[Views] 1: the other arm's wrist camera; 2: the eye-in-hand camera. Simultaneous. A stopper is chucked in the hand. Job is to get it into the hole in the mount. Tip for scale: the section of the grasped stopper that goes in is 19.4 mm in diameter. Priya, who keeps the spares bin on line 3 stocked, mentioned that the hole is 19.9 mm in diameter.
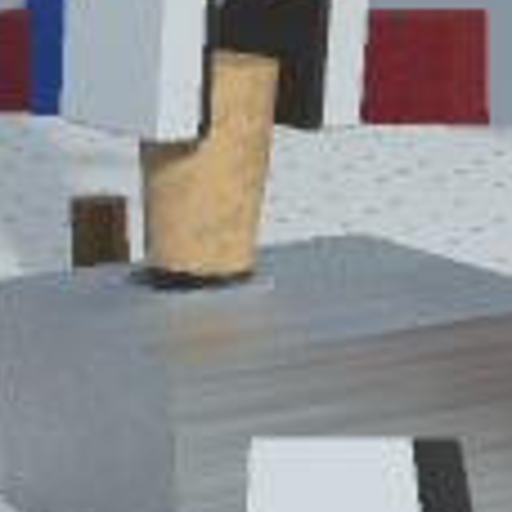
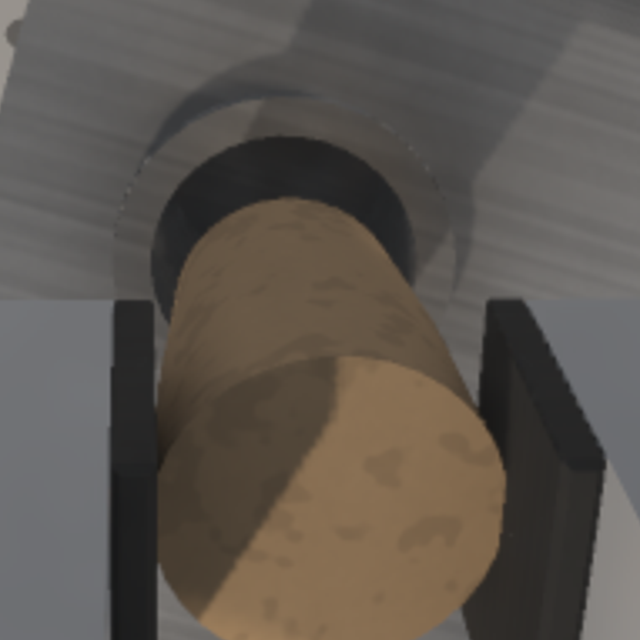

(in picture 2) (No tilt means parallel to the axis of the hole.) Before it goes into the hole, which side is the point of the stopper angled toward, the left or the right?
It's angled toward the left.

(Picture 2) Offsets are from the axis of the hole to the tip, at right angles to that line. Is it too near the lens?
No

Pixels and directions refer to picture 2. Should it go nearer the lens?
Yes

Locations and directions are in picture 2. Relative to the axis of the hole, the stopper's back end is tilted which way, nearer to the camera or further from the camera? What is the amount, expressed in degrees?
5° further

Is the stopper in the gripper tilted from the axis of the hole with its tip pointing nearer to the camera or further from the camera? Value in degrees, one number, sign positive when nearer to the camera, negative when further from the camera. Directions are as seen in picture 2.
5
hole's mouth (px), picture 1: (189, 275)
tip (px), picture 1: (198, 261)
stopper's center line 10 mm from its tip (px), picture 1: (202, 197)
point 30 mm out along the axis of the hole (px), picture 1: (180, 81)
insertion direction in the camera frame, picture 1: [0.03, 0.97, 0.24]
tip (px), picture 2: (286, 302)
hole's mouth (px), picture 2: (284, 264)
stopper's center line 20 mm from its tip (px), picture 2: (312, 427)
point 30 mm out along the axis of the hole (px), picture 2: (294, 421)
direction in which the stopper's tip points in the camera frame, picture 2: [0.00, -0.36, 0.93]
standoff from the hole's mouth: 2.4 mm
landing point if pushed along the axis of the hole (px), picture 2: (285, 291)
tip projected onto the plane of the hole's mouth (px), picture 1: (198, 277)

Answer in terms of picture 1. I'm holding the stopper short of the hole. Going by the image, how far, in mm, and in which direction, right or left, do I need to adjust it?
1.5 mm, left

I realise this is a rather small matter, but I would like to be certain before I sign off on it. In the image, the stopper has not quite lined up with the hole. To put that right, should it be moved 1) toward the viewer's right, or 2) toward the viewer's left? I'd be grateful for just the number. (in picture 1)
2
